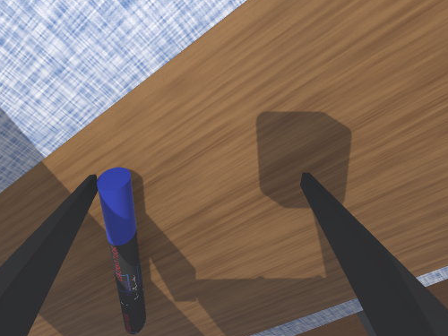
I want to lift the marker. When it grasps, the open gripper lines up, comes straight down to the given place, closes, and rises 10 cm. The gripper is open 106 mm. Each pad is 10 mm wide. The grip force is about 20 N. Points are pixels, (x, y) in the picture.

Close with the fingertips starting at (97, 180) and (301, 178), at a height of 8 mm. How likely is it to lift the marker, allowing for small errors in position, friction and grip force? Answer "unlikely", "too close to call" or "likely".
unlikely
